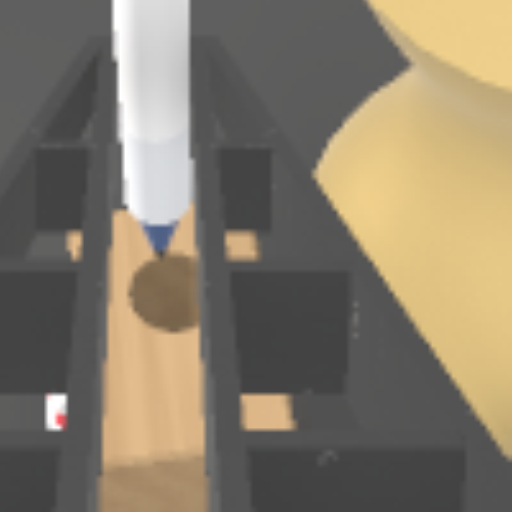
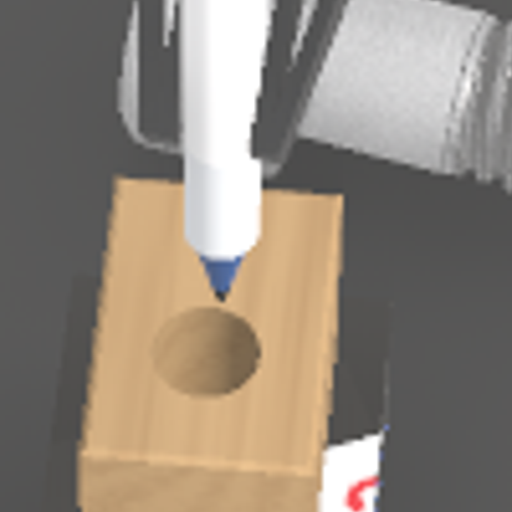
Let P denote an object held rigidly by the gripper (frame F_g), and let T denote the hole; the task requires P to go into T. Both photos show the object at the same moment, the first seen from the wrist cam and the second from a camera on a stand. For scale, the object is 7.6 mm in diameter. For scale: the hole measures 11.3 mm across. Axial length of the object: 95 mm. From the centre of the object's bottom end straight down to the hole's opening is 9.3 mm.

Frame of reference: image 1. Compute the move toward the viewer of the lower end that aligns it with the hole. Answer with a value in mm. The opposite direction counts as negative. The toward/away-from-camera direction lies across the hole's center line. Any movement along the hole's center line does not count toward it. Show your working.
Image 1: lower end at [160, 256], hole at [173, 292]
Image 2: lower end at [221, 299], hole at [206, 352]
Let g be the gap along the axis, d the offset away from image 1's camera, and s the offset to the right in image 1
s ≈ -1.4 mm
In image 1 it looks 4.2 mm out along the axis: 0.51 g + 0.86 d + 0.01 s = 4.2
In image 2 it looks 5.4 mm out along the axis: 0.55 g - 0.82 d + 0.16 s = 5.4
Solving: g = 9.3 mm, d = -0.6 mm
Final answer: -0.6
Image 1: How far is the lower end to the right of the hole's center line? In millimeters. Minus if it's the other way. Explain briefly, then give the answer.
Lower end at [160, 256], hole at [173, 292]
Gap along the axis ≈ 9.3 mm
Pushed straight in, it lands at [162, 297]
Its miss has a component of 11.3 px to the left
Scale that way ≈ 7.95 px/mm
Offset = 11.3 / 7.95 = 1.4 mm
Final answer: -1.4
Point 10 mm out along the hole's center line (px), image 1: [172, 248]
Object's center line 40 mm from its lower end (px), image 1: [152, 46]
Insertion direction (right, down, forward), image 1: [0.03, 0.69, 0.73]
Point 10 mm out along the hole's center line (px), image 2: [206, 298]
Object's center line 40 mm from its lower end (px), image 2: [222, 64]
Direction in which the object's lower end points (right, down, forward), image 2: [0.03, 0.57, 0.82]
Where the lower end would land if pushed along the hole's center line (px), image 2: [220, 349]
